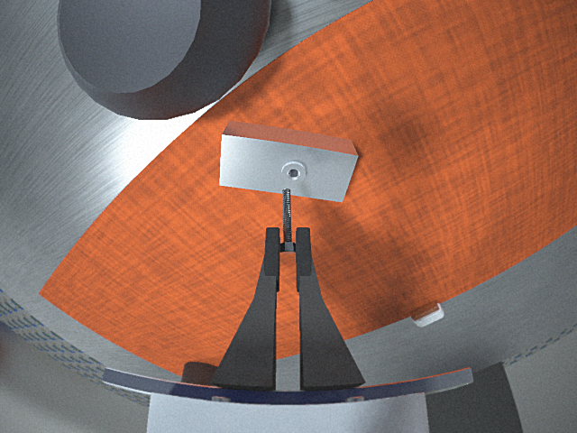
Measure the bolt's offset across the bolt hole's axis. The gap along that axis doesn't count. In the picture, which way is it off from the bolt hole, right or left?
left

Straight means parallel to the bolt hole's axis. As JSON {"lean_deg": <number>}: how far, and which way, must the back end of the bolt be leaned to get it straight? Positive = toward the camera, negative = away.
{"lean_deg": 33}

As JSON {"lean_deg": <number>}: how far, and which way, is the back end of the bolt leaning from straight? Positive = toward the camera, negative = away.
{"lean_deg": -33}

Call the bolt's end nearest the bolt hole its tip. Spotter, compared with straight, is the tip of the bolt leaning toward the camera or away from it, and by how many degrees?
Toward the camera, 33°

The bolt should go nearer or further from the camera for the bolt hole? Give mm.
Further, 3.2 mm.
